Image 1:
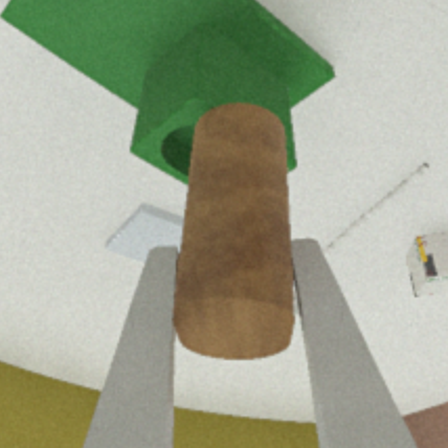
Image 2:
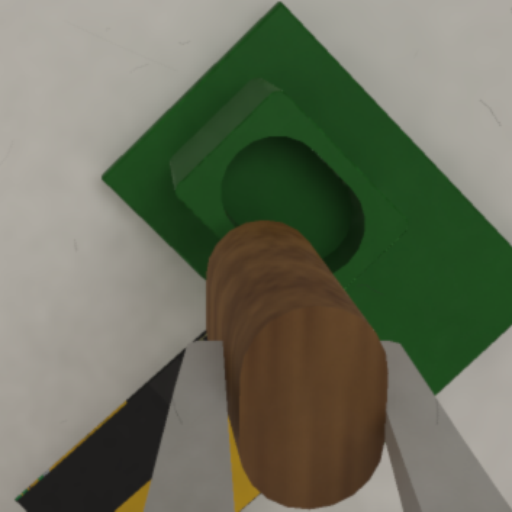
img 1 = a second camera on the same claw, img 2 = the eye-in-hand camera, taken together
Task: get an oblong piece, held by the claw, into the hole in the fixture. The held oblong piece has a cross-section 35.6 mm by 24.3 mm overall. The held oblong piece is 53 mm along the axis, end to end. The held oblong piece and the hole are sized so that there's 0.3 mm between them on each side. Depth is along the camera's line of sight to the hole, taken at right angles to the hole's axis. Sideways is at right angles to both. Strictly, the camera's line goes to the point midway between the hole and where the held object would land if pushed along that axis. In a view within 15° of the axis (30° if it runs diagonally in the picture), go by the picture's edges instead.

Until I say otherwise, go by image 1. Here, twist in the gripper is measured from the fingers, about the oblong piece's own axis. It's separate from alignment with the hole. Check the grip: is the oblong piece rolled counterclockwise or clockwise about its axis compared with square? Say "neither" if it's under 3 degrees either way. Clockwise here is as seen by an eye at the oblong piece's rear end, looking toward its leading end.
neither
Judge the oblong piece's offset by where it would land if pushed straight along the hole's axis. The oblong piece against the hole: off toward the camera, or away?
toward the camera
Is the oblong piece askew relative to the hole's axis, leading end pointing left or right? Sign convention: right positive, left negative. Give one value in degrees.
1.8
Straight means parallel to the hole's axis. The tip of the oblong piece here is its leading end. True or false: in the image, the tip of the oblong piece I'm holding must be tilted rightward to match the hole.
False
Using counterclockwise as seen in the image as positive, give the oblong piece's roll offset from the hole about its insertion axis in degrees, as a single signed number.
-44.6
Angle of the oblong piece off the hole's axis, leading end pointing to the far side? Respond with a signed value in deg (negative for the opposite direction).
2.0
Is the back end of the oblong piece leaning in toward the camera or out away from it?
toward
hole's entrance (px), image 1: (214, 160)
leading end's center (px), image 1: (240, 151)
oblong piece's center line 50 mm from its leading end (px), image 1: (234, 322)
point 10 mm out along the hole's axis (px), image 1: (213, 185)
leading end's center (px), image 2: (261, 299)
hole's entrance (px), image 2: (293, 208)
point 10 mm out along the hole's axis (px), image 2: (300, 218)
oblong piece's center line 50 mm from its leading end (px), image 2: (309, 402)
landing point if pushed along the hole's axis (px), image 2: (255, 284)
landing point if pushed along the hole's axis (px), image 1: (239, 121)
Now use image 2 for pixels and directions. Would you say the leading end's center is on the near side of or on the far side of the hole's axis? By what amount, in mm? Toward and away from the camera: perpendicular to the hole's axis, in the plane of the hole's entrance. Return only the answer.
far side, 11.1 mm
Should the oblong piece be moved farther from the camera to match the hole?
No
